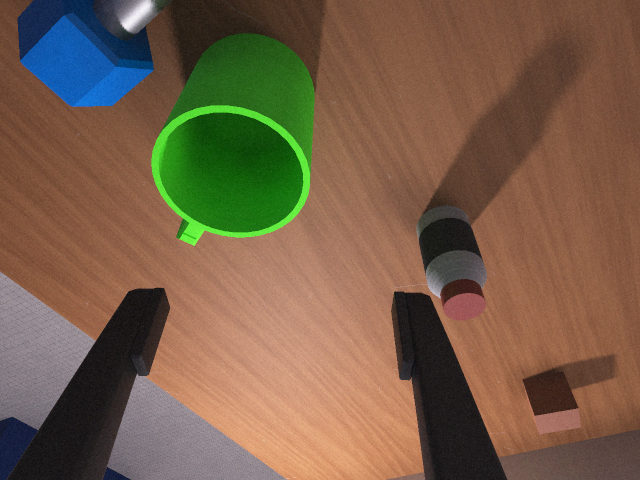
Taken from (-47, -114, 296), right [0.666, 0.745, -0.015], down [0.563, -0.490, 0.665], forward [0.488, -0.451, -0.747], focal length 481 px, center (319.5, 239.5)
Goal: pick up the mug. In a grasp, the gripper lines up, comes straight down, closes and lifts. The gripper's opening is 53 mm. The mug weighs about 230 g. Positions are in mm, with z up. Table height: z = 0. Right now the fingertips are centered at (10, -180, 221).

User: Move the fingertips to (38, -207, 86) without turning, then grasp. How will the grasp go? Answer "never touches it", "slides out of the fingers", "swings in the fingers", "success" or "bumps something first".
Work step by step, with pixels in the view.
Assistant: Open fingertips: (248, 145) and (355, 147)
Their height above the table: 86 mm
Way in: clear.
The fingers overlap it by 8 mm from their tips.
Width at the pads: 6 mm
Once gripped, the pads press on it head-on.
Weight: about 230 g
Center of mass: (240, 134), 43 mm horizontally from the middle of where it's gripped
The pads can hold that.
Answer: success

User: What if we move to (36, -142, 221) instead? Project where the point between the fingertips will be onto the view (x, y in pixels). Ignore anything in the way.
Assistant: (478, 282)

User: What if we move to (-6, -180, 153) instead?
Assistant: (261, 116)

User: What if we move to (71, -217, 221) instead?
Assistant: (329, 439)

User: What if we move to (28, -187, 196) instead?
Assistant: (310, 276)

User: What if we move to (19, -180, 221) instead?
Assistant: (305, 316)

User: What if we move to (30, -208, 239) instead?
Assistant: (248, 440)

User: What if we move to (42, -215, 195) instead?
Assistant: (276, 332)

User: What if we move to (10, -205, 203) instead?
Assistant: (223, 289)
